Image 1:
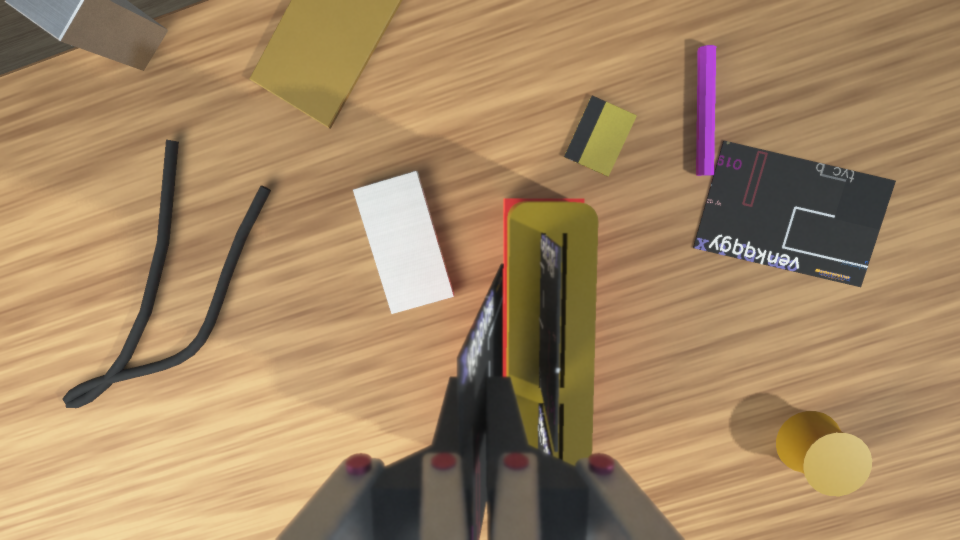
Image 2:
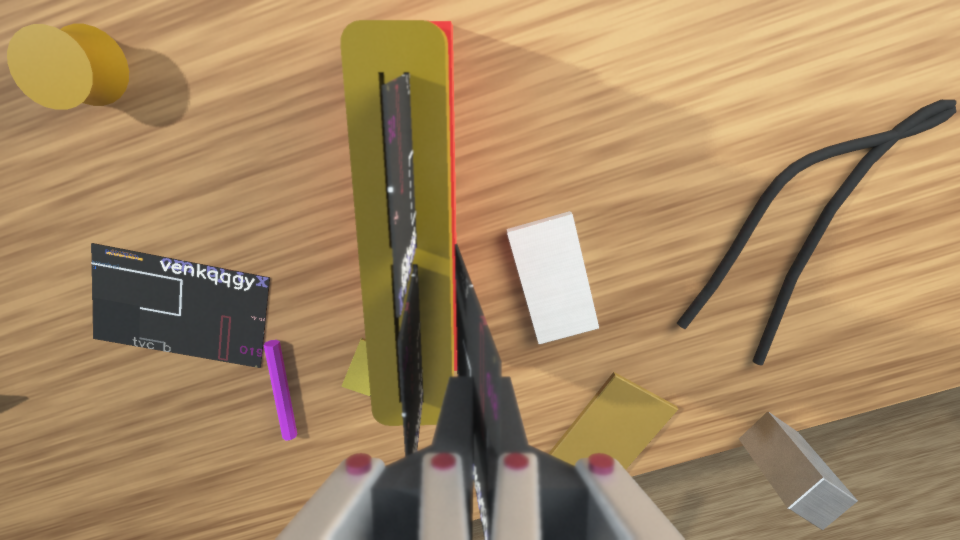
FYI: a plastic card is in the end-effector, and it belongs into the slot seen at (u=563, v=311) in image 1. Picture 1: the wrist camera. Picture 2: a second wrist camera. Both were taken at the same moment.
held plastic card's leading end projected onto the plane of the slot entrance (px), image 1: (502, 336)
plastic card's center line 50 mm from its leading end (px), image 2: (475, 396)
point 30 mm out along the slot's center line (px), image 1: (575, 332)
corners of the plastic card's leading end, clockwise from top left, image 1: (501, 267), (503, 267), (503, 411), (500, 411)
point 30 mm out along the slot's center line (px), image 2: (387, 385)
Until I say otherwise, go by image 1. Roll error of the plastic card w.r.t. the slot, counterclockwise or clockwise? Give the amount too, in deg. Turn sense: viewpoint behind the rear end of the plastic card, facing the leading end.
0°
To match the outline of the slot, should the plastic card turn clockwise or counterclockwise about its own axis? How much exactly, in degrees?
0°
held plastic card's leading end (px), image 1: (502, 341)
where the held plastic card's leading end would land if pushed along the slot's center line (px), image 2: (457, 313)
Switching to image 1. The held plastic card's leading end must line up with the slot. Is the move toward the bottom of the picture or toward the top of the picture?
up
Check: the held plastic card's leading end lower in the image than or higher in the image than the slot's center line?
lower
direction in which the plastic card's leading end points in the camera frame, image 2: [-0.13, -0.29, 0.95]
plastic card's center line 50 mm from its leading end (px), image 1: (484, 407)
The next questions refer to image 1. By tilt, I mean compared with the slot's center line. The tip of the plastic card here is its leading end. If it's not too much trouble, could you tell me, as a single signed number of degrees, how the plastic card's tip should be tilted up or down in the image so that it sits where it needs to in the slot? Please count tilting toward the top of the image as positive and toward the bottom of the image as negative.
-5°
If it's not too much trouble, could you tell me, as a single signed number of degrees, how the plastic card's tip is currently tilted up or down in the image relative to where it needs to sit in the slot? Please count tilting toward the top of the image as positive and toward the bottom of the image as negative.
+5°
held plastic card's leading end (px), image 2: (457, 321)
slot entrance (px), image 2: (397, 337)
